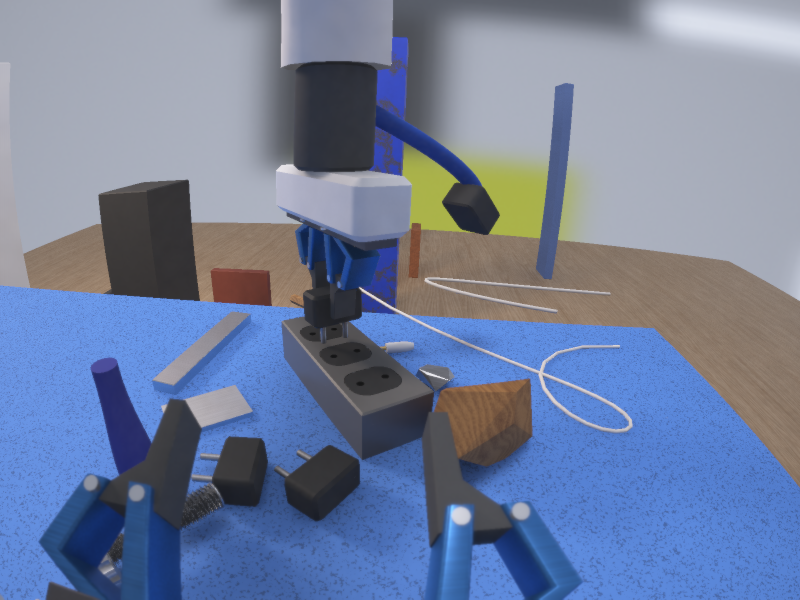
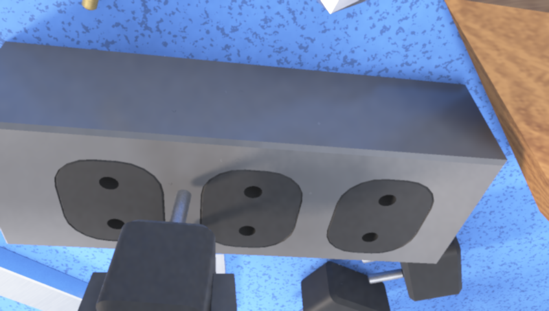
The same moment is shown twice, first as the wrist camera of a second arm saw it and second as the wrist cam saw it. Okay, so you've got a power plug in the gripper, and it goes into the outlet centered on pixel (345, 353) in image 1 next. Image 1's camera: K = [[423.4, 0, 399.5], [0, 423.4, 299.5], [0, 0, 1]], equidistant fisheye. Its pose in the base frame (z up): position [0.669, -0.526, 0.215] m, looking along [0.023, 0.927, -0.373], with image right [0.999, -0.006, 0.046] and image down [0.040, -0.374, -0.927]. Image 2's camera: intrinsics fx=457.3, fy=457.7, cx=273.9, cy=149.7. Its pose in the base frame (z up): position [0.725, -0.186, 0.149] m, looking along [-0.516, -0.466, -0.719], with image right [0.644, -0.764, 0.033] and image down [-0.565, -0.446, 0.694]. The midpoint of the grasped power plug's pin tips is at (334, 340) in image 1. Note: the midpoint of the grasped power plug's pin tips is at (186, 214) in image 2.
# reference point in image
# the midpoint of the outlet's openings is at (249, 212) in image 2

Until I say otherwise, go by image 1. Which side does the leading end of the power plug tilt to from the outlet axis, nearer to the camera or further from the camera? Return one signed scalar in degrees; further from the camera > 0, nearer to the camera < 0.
-3
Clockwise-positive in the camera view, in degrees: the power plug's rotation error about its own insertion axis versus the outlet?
-3°
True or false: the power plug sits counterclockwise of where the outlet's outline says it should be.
True.
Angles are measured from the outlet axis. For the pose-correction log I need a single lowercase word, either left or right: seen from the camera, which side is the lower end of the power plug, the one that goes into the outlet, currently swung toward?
right
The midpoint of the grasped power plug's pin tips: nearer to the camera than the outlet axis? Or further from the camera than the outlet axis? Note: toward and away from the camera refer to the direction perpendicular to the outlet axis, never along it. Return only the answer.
further
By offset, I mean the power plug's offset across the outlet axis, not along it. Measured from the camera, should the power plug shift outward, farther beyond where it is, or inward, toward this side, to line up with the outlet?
Inward
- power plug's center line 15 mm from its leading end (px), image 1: (333, 321)
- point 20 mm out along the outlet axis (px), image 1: (345, 329)
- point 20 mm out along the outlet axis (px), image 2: (249, 270)
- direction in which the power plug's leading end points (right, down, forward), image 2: [0.04, -0.69, 0.72]
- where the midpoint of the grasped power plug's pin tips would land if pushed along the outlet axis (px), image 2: (186, 208)
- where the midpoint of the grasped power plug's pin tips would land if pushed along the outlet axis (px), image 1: (334, 342)
